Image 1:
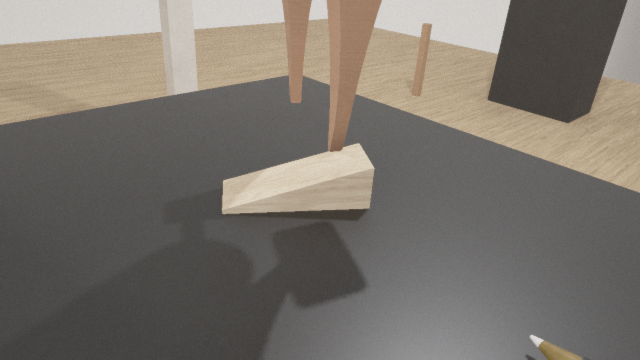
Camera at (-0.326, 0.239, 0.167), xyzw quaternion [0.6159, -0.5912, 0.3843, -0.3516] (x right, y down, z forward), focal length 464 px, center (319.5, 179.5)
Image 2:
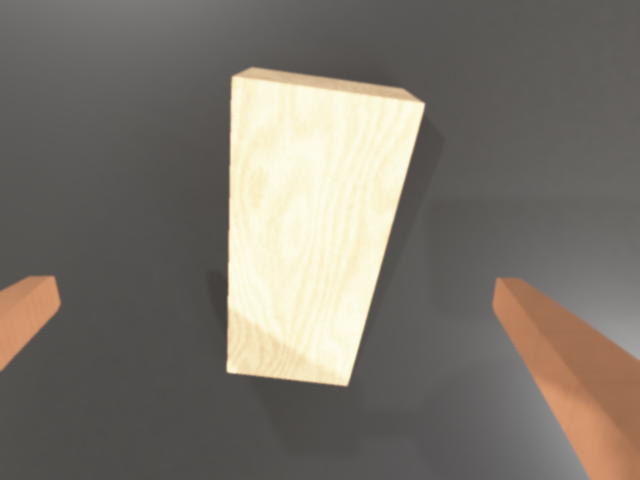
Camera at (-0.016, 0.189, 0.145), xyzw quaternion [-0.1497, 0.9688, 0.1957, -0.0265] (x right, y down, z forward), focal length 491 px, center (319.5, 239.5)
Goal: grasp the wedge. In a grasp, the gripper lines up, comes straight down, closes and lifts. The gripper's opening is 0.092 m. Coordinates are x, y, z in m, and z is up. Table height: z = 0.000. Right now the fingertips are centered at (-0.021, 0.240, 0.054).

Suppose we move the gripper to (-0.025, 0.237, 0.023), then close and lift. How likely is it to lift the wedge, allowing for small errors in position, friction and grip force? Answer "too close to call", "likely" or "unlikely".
too close to call

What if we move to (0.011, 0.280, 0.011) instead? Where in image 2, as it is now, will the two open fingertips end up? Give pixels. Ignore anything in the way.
(7, 304) and (300, 306)
